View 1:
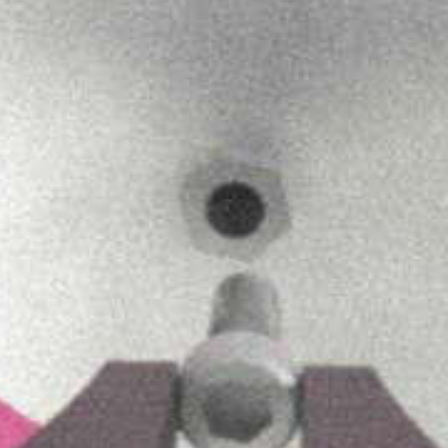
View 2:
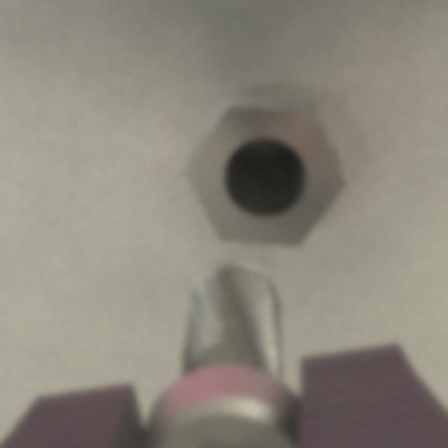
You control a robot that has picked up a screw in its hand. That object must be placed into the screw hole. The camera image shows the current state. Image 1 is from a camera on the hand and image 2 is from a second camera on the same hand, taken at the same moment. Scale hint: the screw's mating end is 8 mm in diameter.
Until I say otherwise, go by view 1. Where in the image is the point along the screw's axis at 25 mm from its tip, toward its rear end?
(238, 401)
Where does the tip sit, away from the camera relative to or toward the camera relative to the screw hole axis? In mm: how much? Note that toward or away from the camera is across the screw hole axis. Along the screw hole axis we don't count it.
toward, 0.5 mm
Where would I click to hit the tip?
(246, 301)
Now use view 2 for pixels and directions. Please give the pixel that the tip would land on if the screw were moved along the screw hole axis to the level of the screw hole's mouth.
(243, 184)
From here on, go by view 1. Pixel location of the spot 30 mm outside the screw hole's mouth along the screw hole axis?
(225, 306)
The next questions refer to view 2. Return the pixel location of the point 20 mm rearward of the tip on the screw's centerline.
(229, 424)
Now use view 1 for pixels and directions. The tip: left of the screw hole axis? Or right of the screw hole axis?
right
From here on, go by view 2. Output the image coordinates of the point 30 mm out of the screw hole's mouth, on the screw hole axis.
(260, 296)
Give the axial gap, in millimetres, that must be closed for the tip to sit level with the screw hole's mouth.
29.3 mm
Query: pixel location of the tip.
(234, 301)
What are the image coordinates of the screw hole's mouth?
(265, 178)
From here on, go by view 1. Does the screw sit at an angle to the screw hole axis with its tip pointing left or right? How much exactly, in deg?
right, 0.4 deg
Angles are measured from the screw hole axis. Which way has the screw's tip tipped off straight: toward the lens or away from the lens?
Away from the lens, by 3.3°.
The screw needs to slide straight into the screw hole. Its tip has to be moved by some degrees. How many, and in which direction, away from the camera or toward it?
3.3 degrees, toward the camera.
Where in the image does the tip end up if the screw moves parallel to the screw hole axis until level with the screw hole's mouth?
(251, 208)
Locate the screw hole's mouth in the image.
(234, 210)
